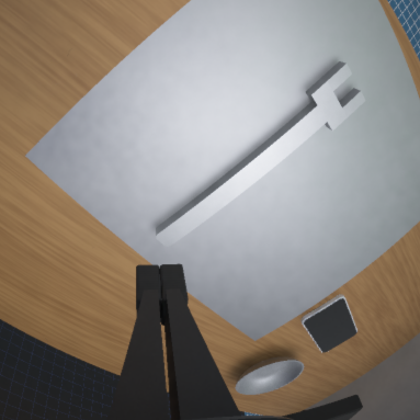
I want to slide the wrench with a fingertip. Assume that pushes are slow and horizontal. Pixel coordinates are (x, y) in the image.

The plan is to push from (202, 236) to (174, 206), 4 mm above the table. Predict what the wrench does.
It slides, and turns clockwise by about 15° (seen from above).
